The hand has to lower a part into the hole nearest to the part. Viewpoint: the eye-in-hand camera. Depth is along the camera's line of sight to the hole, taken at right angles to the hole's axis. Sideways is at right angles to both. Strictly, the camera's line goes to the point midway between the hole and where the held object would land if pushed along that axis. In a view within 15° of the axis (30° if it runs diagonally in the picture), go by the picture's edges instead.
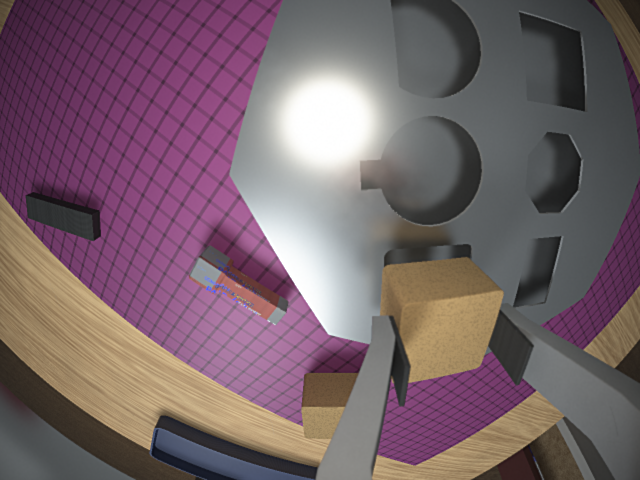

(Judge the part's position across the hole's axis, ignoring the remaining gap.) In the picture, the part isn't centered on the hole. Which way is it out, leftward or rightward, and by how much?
Leftward, 5 mm

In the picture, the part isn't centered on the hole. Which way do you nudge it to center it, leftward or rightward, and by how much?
Rightward, 5 mm

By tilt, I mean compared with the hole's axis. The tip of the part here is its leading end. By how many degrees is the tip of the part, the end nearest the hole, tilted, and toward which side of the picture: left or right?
4° to the left

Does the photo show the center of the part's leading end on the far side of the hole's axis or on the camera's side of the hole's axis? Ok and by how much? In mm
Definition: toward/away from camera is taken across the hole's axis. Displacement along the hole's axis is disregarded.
3 mm to the camera's side

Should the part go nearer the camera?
No
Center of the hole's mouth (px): (427, 287)
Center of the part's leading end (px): (424, 301)
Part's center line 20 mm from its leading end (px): (438, 325)
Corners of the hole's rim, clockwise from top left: (384, 250), (473, 243), (460, 318), (381, 327)
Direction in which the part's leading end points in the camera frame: [-0.05, -0.38, 0.92]
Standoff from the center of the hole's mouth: 13 mm
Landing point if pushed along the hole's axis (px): (417, 287)
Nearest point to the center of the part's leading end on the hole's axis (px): (434, 301)
